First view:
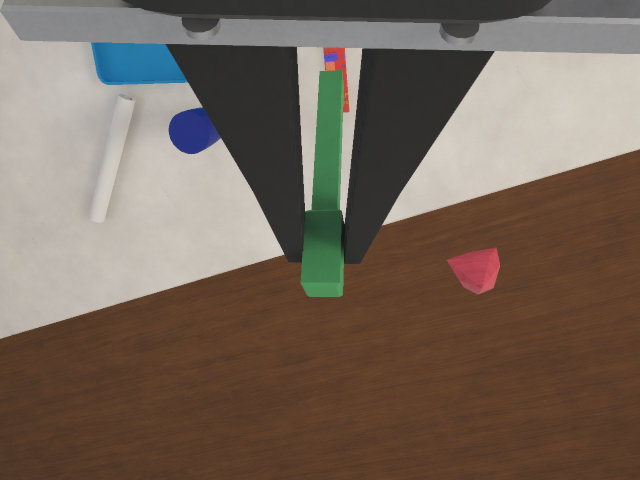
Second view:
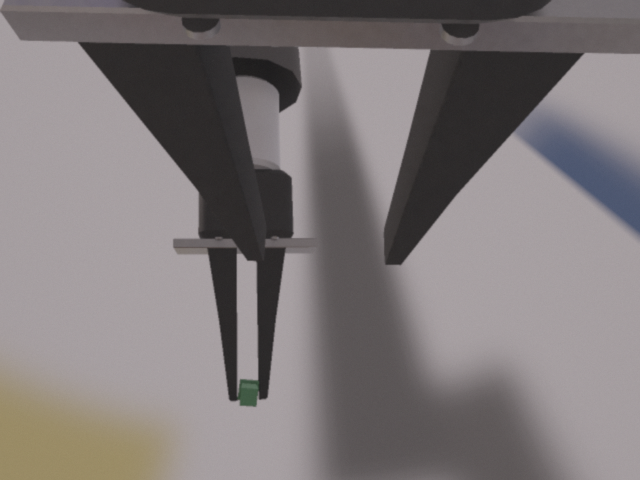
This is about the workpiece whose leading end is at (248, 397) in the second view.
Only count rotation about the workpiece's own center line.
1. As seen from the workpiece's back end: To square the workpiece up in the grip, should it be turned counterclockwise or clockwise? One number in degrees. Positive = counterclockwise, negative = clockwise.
-7.2
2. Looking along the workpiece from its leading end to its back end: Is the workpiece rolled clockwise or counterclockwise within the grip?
Clockwise
